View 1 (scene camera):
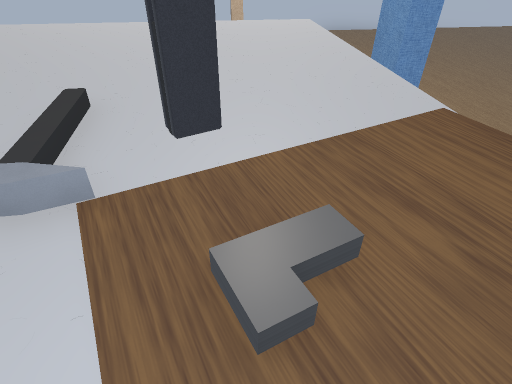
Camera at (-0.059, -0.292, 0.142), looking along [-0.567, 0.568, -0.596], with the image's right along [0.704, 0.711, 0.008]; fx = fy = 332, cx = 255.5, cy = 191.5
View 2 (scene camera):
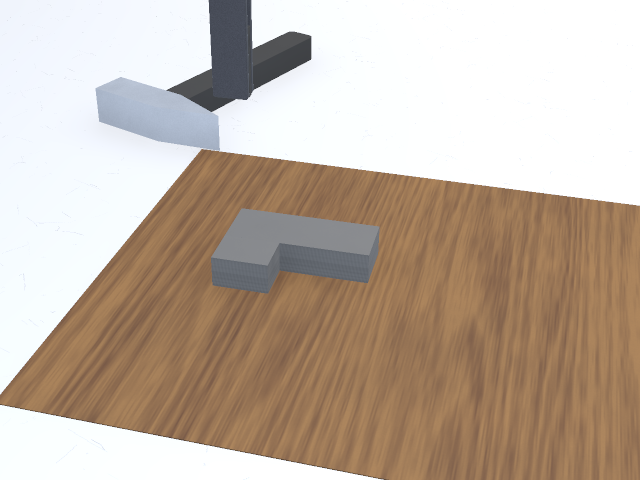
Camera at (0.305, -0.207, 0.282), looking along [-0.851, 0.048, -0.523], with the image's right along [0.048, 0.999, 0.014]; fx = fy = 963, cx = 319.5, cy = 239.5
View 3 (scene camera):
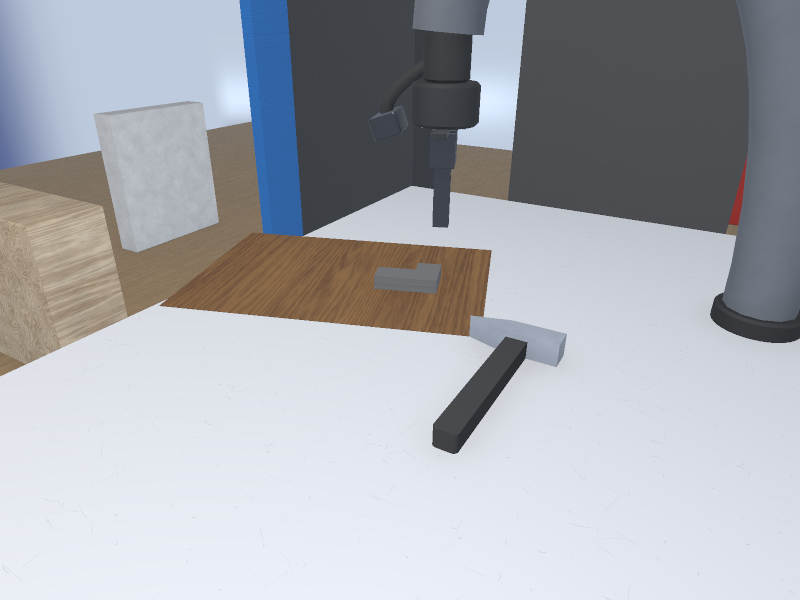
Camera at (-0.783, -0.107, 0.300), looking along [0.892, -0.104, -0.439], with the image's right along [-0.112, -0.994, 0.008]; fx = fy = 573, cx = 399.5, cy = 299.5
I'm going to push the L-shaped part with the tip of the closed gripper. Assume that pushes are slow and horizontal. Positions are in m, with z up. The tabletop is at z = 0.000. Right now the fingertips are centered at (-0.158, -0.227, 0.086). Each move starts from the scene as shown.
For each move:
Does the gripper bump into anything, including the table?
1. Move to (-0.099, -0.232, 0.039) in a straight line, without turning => No
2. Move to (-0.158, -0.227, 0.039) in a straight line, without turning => No
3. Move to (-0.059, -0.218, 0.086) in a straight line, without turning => No
